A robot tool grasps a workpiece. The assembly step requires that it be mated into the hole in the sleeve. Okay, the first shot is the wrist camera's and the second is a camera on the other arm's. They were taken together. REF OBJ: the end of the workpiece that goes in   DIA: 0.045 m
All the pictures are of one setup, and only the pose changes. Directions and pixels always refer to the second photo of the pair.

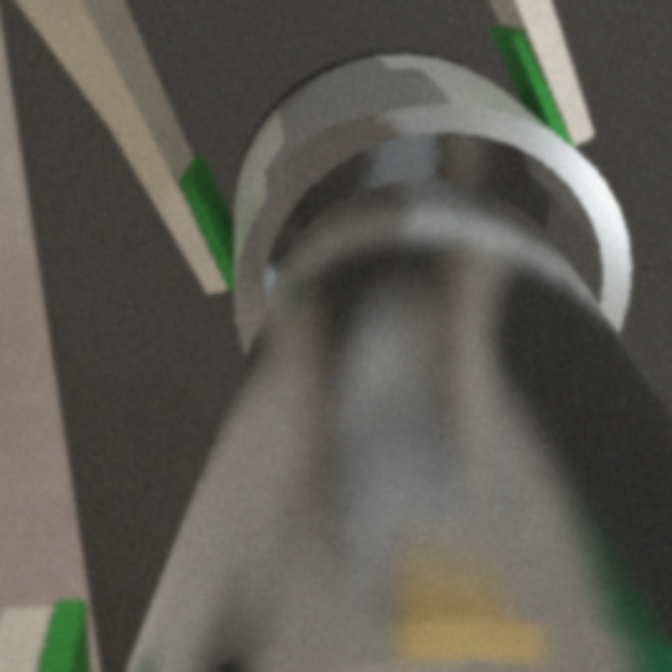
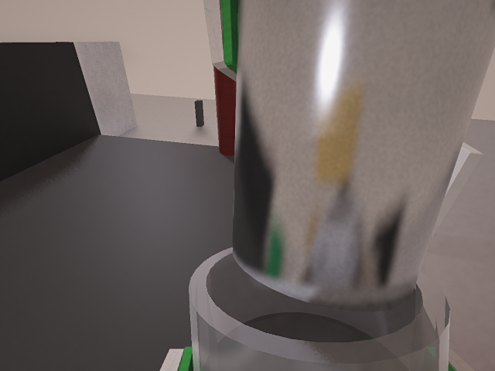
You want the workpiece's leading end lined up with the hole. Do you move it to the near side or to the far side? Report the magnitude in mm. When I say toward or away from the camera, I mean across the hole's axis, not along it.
Near side, 2 mm

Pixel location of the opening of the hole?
(303, 271)

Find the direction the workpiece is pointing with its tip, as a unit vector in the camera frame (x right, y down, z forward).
[-0.11, 0.98, 0.13]

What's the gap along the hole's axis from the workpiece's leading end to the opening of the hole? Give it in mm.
4 mm

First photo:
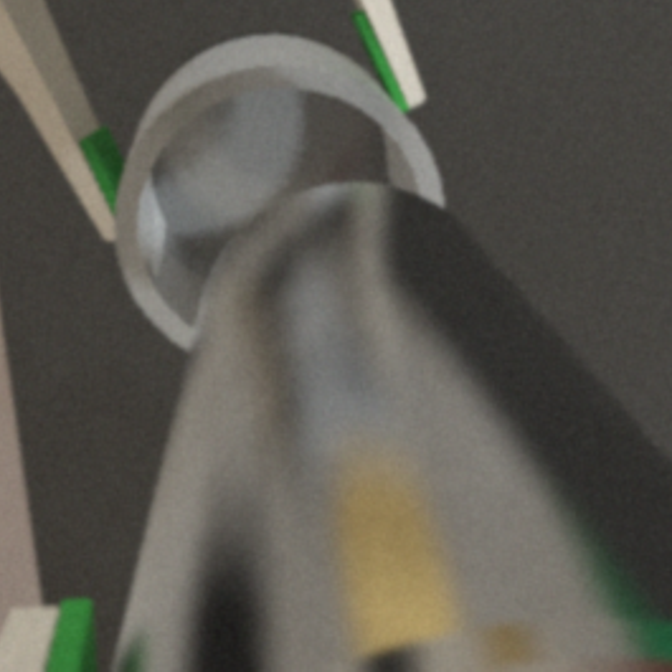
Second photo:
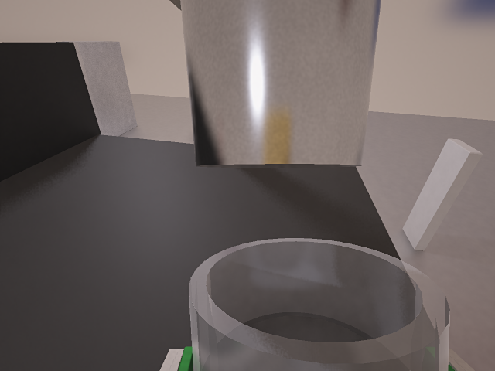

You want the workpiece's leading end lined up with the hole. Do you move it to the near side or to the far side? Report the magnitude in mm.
Near side, 5 mm

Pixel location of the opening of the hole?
(303, 271)

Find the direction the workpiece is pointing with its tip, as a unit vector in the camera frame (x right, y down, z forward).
[0.00, 1.00, 0.06]

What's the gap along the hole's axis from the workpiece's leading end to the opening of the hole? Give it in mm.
29 mm

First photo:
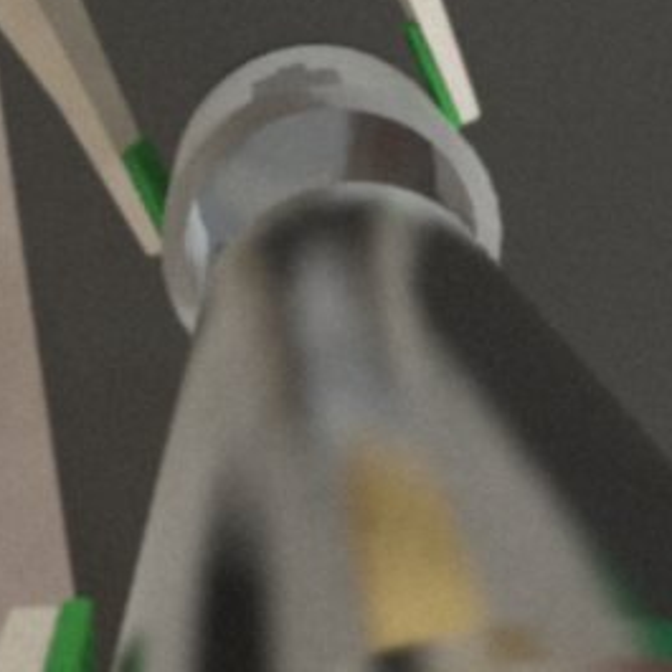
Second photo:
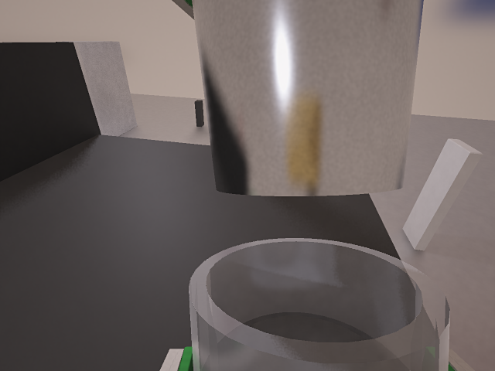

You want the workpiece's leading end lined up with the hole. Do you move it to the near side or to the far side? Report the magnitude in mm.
0 mm

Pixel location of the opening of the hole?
(303, 271)

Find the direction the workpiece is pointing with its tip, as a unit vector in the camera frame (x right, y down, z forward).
[0.04, 1.00, 0.08]

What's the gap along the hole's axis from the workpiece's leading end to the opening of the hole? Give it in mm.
24 mm

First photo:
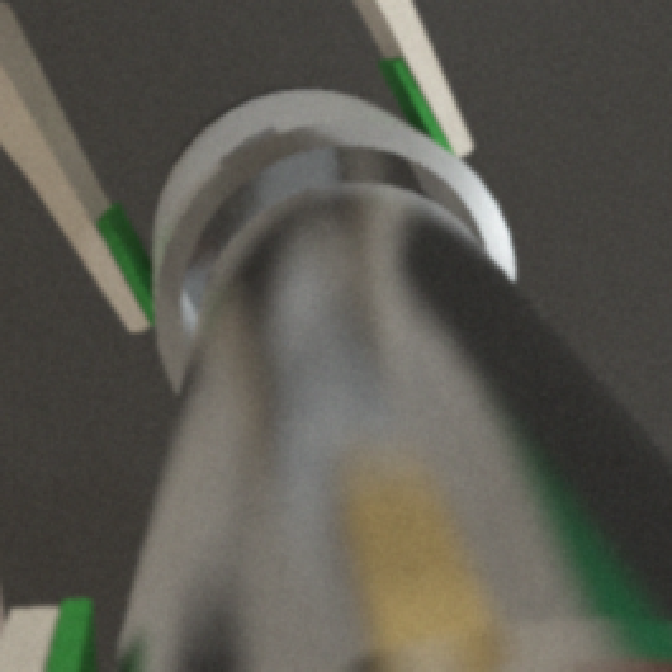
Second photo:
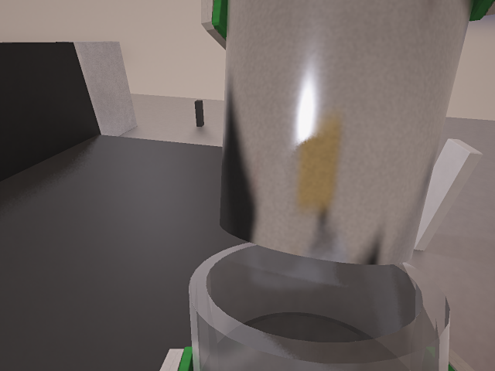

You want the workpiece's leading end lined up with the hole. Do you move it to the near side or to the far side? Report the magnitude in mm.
Far side, 2 mm

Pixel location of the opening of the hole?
(303, 271)

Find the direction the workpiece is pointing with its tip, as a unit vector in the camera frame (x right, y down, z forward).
[-0.12, 0.99, 0.03]

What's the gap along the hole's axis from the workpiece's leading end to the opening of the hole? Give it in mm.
12 mm

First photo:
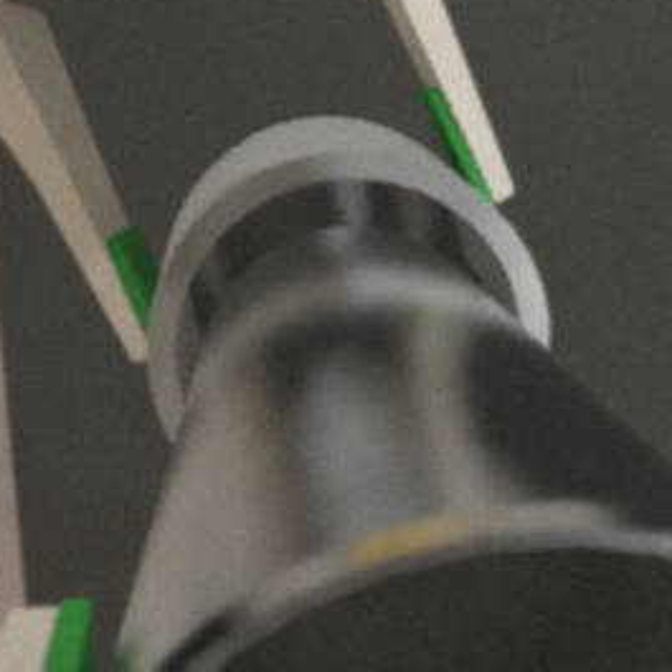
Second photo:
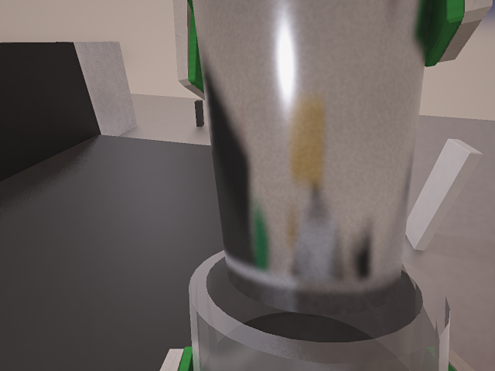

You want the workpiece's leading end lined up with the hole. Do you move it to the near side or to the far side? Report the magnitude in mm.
Near side, 3 mm

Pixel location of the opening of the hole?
(303, 271)

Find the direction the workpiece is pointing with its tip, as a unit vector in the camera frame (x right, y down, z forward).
[0.04, 1.00, 0.08]

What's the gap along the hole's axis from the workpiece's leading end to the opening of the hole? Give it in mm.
0 mm
